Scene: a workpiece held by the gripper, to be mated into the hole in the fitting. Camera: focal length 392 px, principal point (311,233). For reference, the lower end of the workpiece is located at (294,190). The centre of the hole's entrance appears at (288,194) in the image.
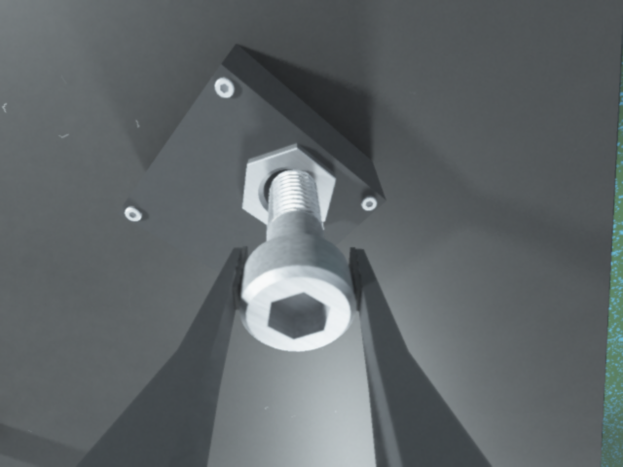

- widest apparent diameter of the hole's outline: 51 px
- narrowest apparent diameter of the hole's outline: 44 px
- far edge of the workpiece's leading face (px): (293,209)
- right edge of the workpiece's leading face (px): (316,191)
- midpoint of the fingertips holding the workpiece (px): (299,257)
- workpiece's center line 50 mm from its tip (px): (296,268)
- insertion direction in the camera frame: [-0.02, -0.58, 0.82]
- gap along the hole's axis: 1.7 mm
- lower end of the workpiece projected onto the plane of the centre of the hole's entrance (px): (294,188)
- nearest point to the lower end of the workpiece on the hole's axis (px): (288,196)

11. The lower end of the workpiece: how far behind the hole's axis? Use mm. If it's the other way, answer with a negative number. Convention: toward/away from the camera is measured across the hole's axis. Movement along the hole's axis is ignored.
-2.7

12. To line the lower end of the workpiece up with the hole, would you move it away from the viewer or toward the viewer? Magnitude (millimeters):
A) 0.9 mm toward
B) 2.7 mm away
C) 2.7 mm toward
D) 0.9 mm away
B

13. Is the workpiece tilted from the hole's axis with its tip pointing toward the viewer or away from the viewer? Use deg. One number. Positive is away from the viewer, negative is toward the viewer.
1.4

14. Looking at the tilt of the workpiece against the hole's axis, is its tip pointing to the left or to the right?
left

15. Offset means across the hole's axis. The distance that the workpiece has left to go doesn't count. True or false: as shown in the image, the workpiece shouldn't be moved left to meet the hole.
False
